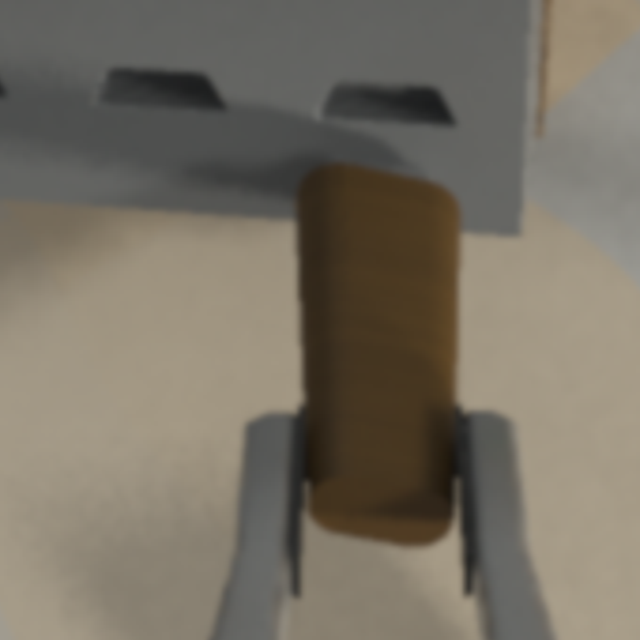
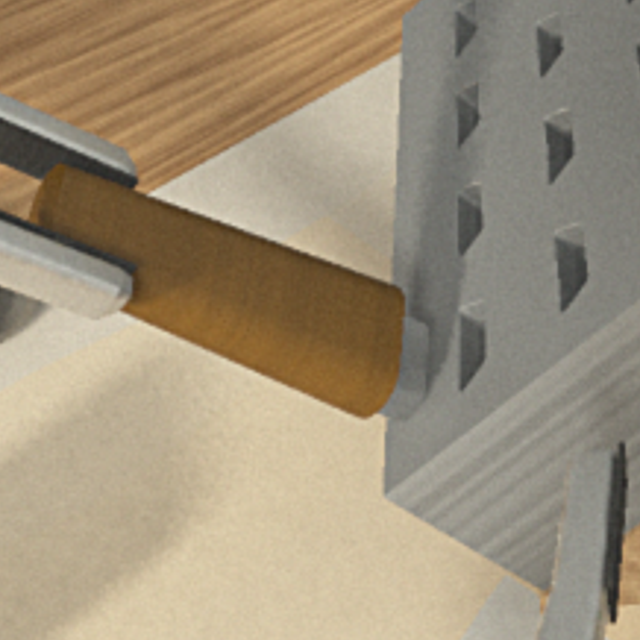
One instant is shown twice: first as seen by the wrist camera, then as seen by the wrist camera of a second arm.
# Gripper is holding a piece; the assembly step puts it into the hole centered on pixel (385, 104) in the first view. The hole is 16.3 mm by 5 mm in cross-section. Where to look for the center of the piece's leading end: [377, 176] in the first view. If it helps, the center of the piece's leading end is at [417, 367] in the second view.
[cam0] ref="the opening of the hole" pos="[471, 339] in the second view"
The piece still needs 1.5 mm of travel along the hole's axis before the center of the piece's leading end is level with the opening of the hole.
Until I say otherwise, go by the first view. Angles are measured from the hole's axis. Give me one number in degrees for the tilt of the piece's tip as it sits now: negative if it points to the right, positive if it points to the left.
+10°

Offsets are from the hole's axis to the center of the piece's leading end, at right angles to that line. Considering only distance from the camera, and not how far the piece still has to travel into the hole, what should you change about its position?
Move it closer to the camera

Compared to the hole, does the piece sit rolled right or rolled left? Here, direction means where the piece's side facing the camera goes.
Right

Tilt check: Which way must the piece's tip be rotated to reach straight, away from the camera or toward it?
The tip must be rotated 3° away from the camera.

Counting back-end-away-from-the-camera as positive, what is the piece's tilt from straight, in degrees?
3 degrees

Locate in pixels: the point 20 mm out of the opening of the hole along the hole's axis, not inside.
[359, 187]

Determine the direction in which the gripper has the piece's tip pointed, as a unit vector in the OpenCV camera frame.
[0.01, -0.53, 0.85]

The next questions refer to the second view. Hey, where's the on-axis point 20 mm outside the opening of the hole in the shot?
[357, 262]

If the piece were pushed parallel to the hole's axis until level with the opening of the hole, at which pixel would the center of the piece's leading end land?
[425, 372]

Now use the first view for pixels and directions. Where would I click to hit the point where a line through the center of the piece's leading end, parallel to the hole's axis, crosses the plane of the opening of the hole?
[379, 170]
